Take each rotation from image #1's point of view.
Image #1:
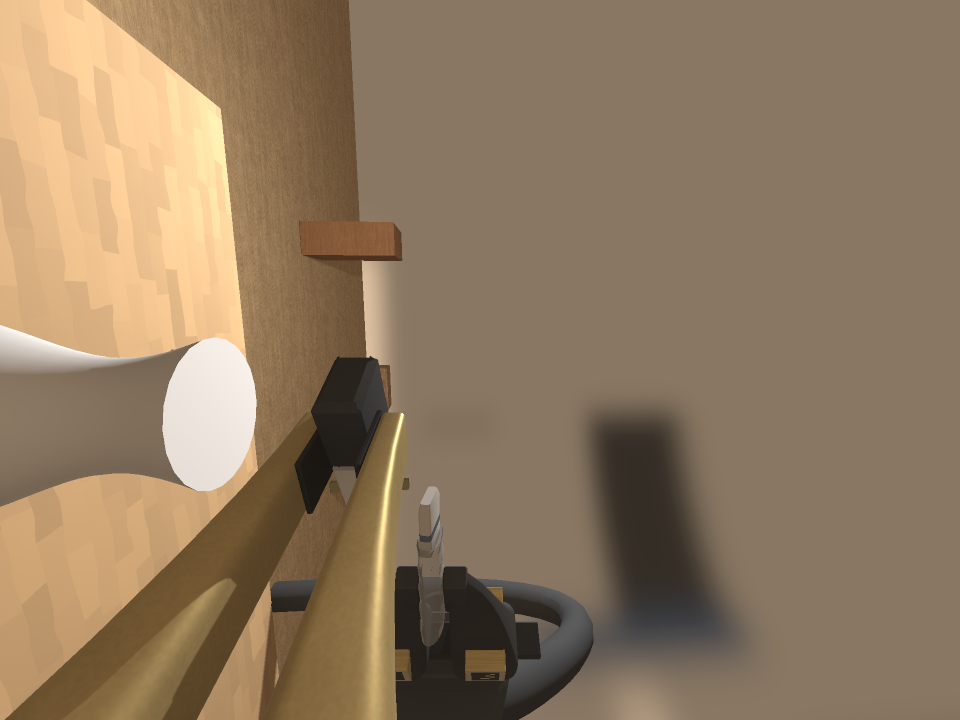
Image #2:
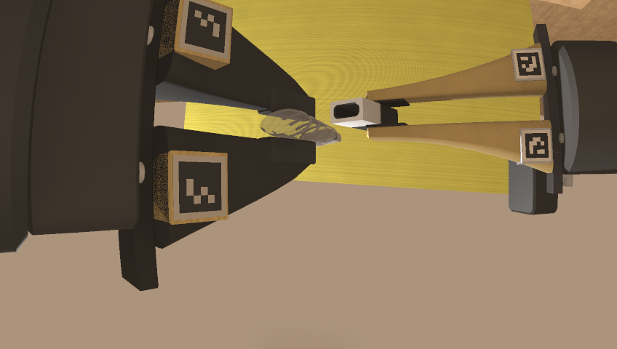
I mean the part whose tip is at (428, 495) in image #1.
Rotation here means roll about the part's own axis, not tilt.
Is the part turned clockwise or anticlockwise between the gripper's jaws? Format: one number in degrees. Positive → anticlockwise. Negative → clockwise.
-10
